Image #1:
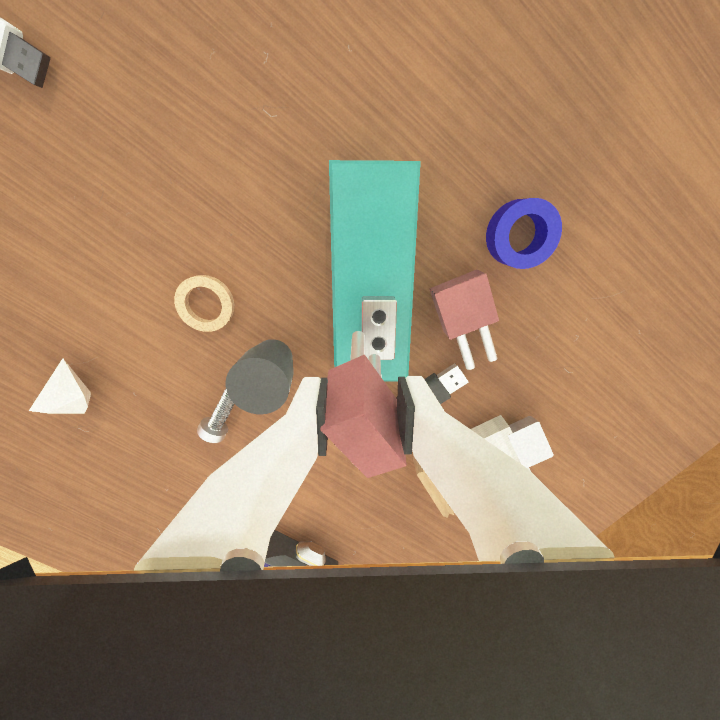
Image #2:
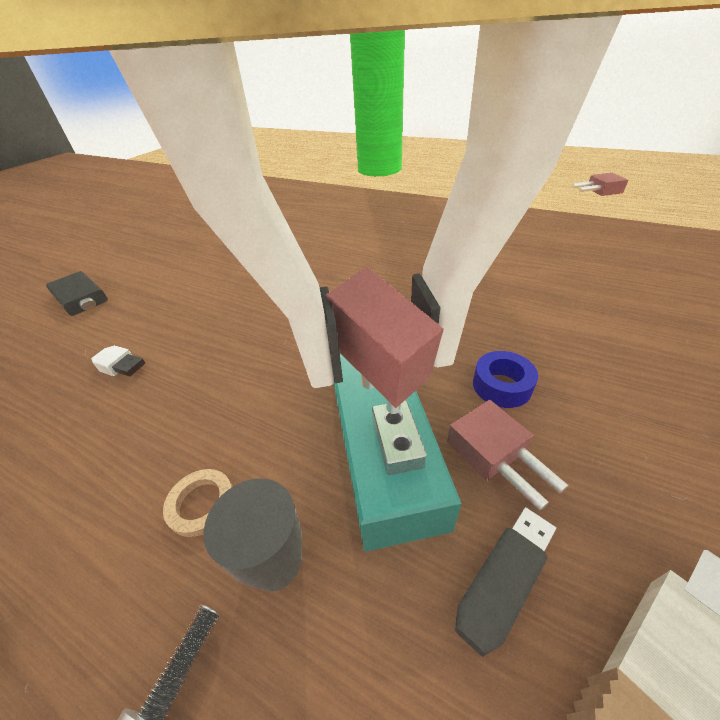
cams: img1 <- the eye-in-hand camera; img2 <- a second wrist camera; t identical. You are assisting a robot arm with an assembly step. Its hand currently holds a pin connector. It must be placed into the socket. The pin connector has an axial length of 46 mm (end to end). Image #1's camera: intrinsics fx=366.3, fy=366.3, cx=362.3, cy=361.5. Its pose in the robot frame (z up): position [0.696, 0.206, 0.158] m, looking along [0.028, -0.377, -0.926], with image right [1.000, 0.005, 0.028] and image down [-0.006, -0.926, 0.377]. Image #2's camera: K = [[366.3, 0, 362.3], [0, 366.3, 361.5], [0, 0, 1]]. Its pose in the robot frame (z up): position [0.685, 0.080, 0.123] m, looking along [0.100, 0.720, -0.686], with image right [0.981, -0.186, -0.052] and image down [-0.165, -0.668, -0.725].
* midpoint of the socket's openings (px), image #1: (379, 331)
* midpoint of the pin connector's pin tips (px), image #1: (366, 347)
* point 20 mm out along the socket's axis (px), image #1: (382, 347)
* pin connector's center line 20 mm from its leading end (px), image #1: (366, 384)
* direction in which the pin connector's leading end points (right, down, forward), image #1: [0.02, -0.63, 0.77]
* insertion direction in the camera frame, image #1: [-0.03, -0.38, 0.93]
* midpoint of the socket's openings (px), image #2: (397, 429)
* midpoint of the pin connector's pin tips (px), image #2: (380, 394)
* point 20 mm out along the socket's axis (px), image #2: (398, 393)
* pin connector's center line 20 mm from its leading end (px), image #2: (381, 366)
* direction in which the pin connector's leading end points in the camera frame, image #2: [0.03, 0.49, 0.87]
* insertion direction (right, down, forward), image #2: [0.05, 0.73, 0.69]
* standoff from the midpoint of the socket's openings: 21 mm
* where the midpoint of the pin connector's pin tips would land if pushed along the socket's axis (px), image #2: (381, 431)
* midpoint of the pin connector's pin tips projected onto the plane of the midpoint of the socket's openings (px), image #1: (364, 331)

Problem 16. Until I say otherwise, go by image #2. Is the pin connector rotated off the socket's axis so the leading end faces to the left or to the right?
left

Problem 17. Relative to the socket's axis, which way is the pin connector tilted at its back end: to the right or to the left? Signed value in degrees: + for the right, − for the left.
1.8

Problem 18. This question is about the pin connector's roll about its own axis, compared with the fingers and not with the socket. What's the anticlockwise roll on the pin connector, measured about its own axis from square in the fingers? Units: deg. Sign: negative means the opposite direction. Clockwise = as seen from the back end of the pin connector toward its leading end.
30.5

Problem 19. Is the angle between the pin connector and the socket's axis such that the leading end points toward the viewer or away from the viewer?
away

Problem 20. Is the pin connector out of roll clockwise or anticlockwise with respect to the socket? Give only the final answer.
anticlockwise

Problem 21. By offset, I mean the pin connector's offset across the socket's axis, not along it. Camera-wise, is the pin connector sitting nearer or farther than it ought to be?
nearer
